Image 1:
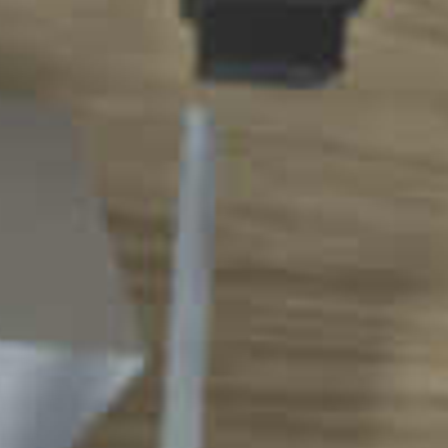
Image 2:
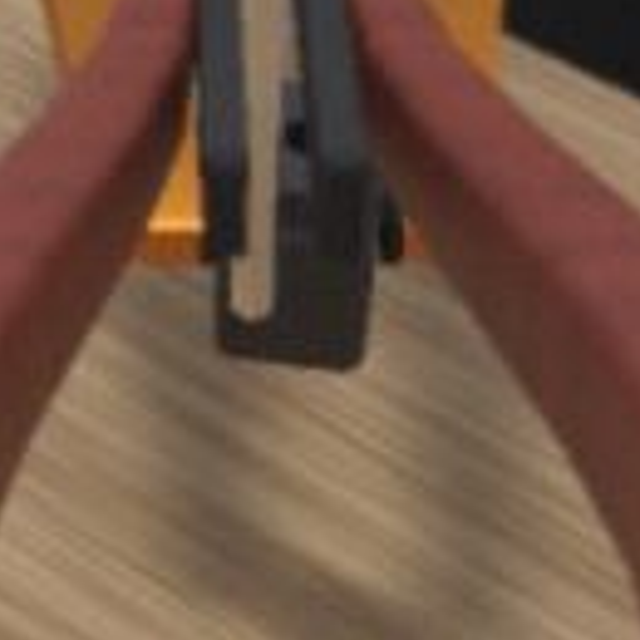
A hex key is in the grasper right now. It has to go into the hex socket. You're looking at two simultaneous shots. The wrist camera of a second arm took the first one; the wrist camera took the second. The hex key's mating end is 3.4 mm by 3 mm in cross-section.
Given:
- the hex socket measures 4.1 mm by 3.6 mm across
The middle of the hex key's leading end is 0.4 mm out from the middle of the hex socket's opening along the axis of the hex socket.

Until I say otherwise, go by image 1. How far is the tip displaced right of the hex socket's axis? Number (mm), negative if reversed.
-5.3
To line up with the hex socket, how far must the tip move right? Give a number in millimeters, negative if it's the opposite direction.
5.3
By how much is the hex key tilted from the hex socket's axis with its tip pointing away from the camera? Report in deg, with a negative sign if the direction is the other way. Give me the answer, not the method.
-8
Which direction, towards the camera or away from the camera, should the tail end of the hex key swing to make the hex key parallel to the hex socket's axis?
towards
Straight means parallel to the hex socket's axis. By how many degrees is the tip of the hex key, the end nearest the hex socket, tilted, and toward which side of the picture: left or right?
2° to the right
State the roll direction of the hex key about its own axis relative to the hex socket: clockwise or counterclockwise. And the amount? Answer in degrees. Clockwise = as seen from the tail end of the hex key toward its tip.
Unclear from this view: probably between 20 degrees clockwise and 14 degrees counterclockwise. I'd look again from closer, or from another side.
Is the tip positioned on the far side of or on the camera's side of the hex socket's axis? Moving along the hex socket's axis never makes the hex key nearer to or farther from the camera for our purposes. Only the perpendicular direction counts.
far side
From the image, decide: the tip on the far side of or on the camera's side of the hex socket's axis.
far side
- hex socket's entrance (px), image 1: (267, 76)
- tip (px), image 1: (202, 106)
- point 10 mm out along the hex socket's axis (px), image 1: (263, 202)
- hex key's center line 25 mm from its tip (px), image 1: (183, 397)
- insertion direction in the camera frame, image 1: [0.03, -0.97, 0.24]
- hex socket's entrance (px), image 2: (306, 136)
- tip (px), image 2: (252, 301)
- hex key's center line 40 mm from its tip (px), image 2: (257, 34)
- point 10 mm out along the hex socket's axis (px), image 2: (312, 60)
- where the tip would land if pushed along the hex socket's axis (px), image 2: (252, 303)
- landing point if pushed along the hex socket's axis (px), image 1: (202, 102)
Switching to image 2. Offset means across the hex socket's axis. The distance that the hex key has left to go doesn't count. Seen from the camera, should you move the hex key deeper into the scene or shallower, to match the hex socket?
Deeper
